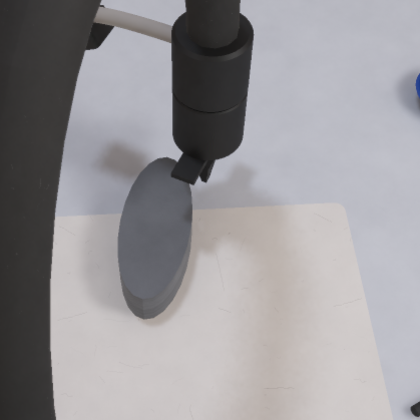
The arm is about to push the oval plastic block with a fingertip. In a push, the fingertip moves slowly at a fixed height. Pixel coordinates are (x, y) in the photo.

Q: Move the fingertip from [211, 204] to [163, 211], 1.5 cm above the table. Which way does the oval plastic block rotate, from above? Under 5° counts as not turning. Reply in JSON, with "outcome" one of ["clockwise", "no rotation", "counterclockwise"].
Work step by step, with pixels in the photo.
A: In the photo, it goes mostly left.
The center of mass is at [156, 235].
The push's line passes above the center of mass.
Pushing left, above the center of mass, turns it counterclockwise.
Answer: {"outcome": "counterclockwise"}
